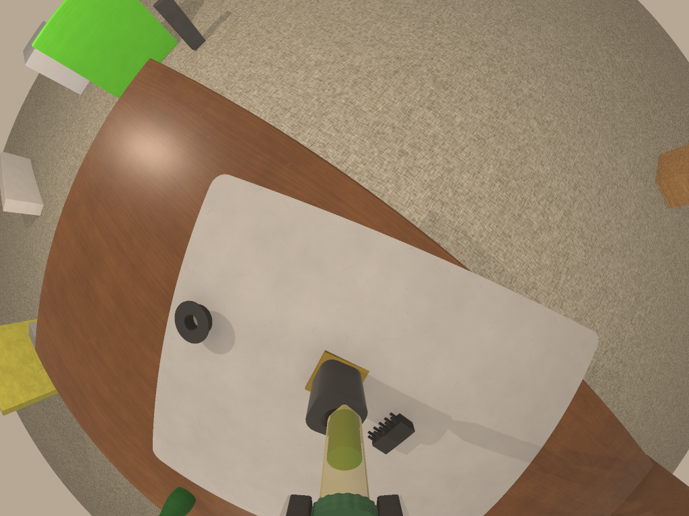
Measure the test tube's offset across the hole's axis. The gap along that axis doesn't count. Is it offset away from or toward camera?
Toward
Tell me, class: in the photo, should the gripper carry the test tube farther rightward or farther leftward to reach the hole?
It should carry it farther leftward.
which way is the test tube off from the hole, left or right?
right
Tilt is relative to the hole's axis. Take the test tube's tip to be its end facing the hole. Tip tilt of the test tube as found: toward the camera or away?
As found, the tip is tilted 3° away from the camera.
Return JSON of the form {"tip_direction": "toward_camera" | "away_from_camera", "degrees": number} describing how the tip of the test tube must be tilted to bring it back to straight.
{"tip_direction": "toward_camera", "degrees": 3}
